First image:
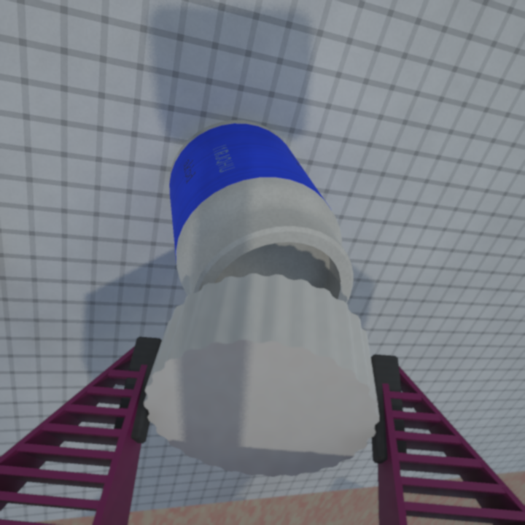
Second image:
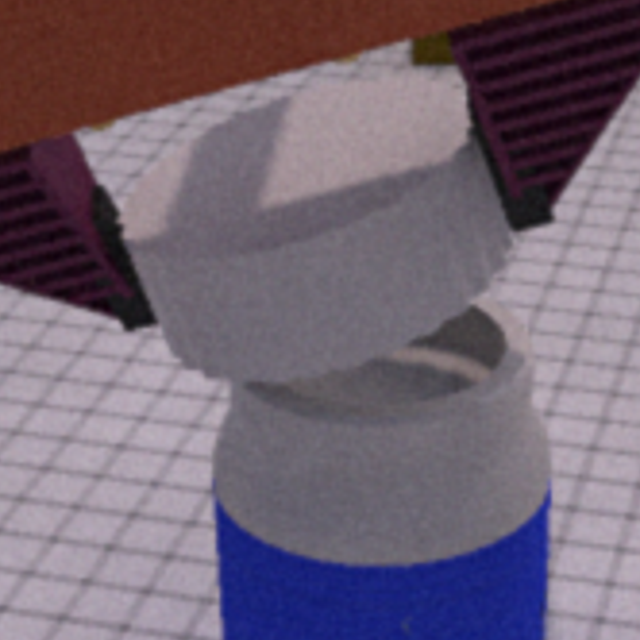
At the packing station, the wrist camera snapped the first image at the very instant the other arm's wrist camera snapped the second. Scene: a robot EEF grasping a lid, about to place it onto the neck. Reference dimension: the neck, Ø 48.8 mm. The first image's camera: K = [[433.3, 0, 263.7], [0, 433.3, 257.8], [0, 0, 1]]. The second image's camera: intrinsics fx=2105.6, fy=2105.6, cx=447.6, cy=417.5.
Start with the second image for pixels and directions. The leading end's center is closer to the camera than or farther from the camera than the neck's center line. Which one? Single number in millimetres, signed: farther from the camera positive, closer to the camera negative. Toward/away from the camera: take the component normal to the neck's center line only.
-6
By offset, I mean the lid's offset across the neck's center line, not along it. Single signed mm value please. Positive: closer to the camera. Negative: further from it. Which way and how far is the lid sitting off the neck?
6
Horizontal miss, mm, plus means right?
-6 mm
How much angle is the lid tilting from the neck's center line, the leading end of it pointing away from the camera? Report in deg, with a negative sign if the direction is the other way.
0
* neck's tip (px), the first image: (276,298)
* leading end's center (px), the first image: (266,351)
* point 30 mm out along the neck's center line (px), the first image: (306,380)
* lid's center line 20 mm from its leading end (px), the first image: (260,415)
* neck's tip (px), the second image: (380,342)
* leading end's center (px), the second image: (338,282)
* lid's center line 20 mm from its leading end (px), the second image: (297,168)
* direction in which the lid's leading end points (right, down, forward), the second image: [0.28, 0.82, 0.50]
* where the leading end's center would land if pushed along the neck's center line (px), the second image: (340,361)
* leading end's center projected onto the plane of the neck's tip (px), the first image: (255,316)
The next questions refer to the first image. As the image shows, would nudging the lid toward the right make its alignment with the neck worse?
No
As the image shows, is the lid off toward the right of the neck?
No
